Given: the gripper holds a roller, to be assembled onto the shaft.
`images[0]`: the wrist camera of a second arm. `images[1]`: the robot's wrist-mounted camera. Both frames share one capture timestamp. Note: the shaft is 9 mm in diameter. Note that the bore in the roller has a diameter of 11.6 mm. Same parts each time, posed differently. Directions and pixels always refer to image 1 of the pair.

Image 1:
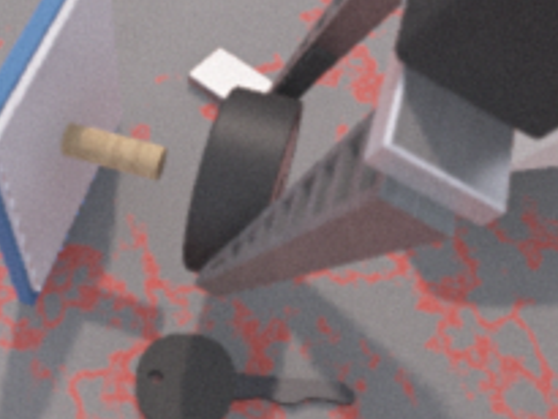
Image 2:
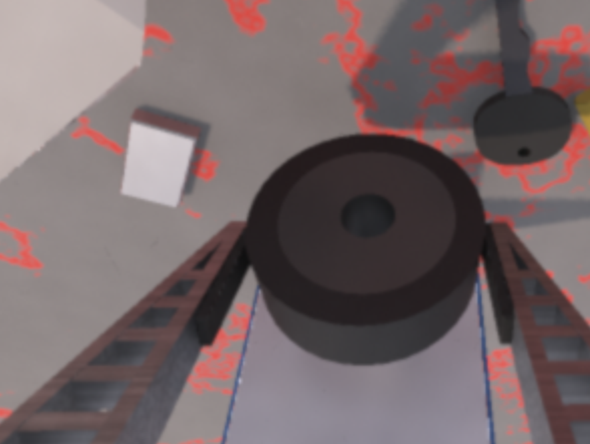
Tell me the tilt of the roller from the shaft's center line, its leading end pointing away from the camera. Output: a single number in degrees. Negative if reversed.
0.0

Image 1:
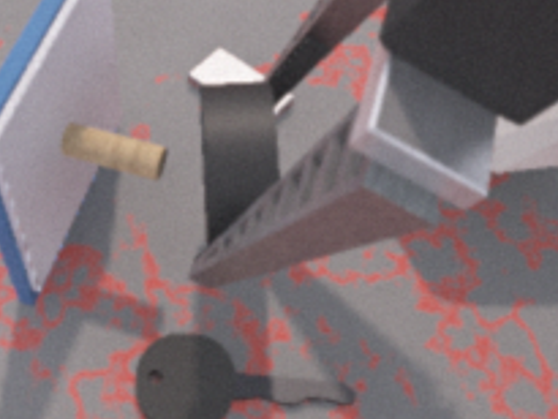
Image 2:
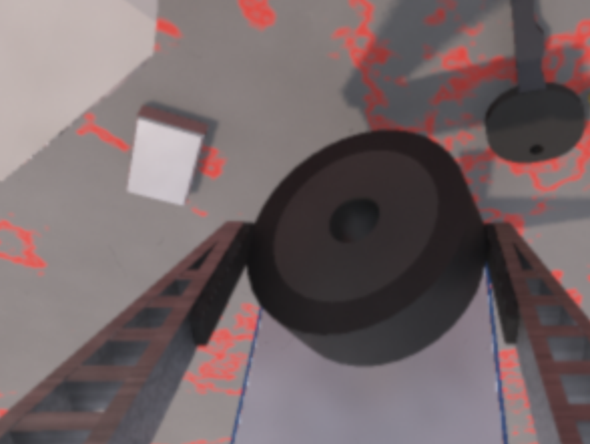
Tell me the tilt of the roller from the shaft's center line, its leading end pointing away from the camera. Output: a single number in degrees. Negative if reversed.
-8.6

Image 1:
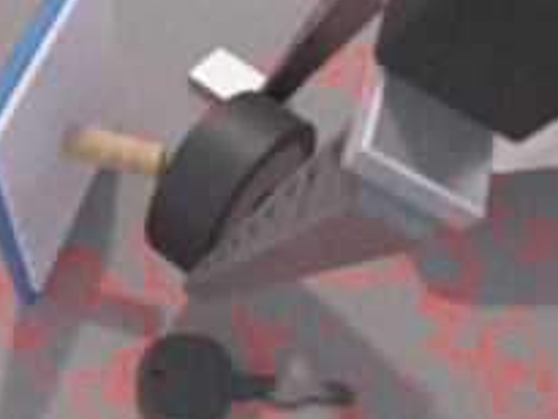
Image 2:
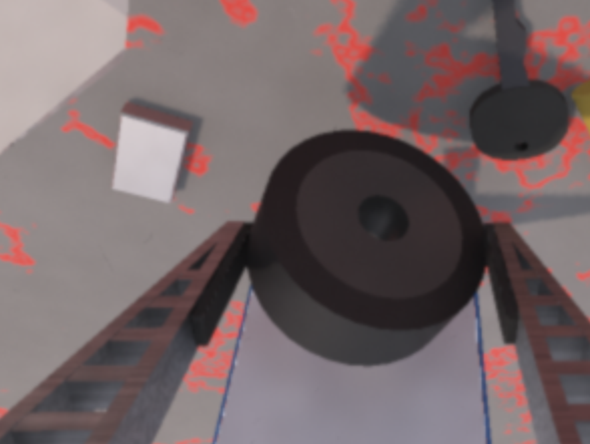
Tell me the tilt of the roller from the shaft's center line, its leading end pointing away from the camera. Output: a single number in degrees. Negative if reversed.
12.9

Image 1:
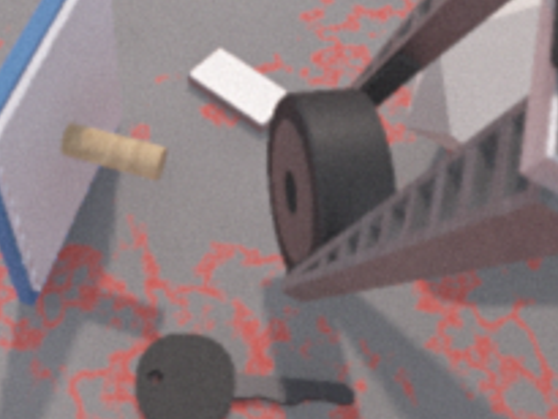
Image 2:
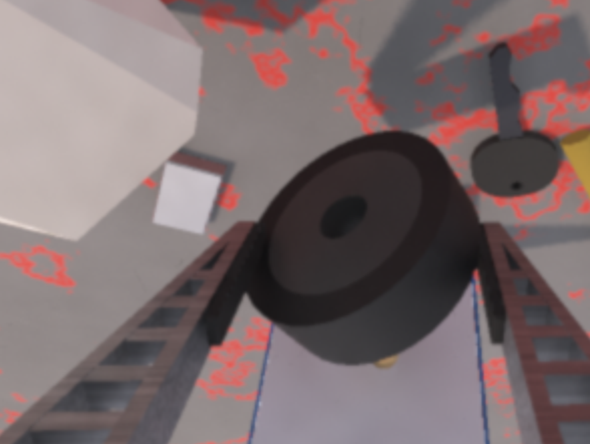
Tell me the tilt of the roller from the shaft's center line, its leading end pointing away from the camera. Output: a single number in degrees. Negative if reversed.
-18.3

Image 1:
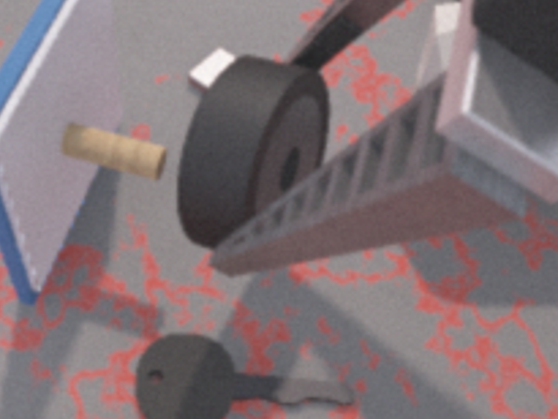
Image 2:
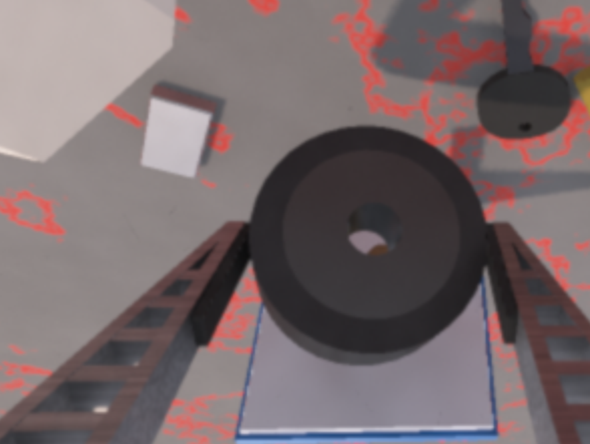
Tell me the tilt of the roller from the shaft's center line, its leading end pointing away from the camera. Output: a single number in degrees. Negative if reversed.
15.8
